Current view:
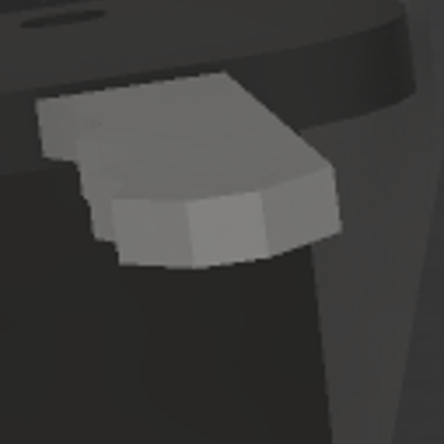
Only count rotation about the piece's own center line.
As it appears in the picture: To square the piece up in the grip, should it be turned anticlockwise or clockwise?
clockwise
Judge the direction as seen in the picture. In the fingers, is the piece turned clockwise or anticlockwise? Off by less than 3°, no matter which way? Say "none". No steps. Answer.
anticlockwise
